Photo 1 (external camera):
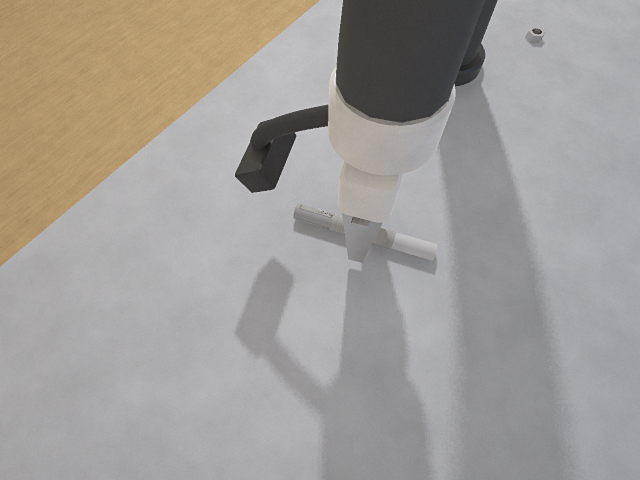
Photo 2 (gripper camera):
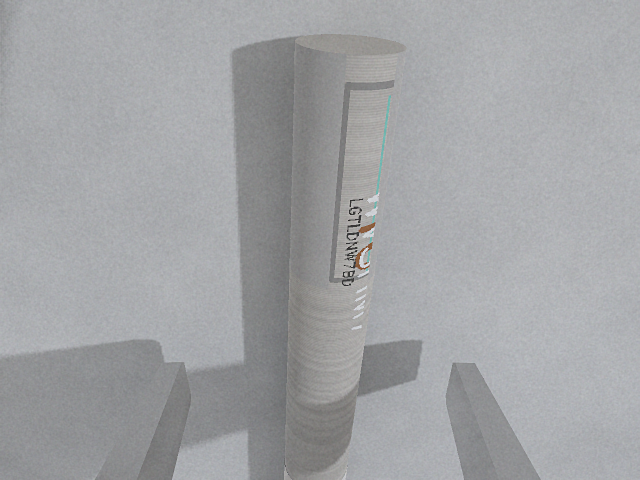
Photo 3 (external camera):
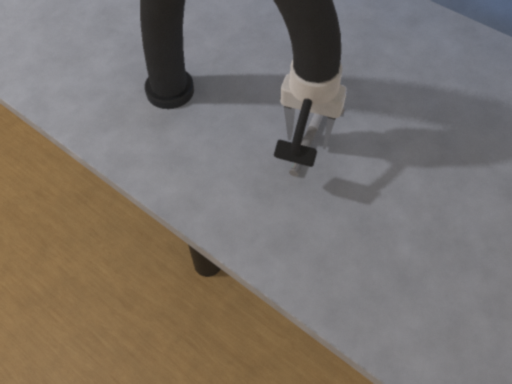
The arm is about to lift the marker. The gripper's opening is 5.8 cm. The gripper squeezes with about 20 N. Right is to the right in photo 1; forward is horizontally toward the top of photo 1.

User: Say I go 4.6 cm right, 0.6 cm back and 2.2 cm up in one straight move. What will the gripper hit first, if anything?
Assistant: Nothing
